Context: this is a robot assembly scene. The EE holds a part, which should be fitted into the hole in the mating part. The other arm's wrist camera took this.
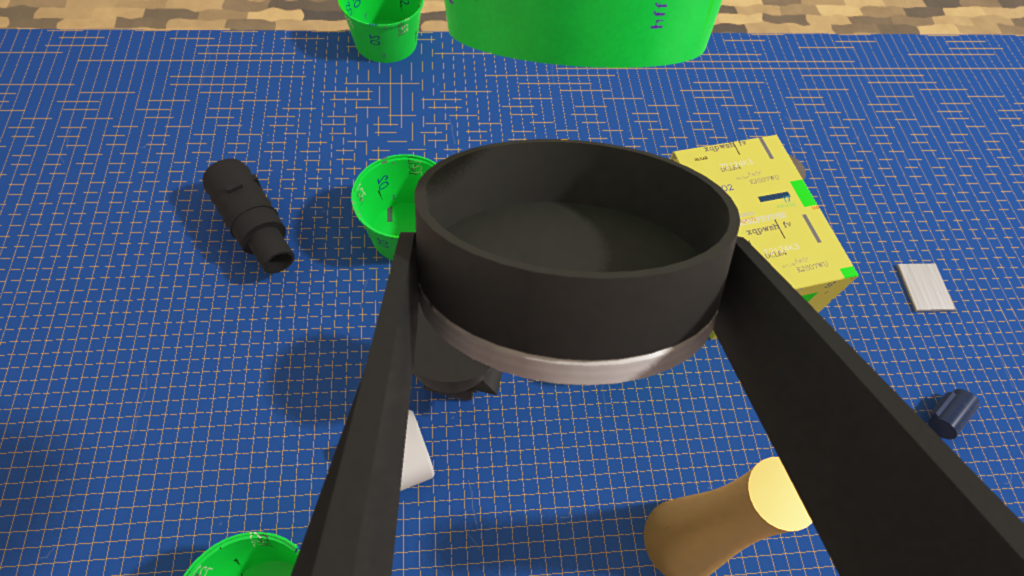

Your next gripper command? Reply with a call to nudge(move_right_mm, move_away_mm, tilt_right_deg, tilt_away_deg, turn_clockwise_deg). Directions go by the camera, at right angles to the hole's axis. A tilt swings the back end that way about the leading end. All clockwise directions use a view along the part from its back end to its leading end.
nudge(3.1, -6.6, 0, 0, 0)
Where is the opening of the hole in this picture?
x=575, y=194
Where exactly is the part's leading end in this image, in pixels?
x=575, y=35
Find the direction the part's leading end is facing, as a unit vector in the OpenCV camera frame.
[-0.05, 0.84, 0.54]
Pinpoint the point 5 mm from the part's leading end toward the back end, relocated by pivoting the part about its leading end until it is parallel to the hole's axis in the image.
x=578, y=7
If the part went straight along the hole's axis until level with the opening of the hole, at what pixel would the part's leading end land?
x=562, y=180
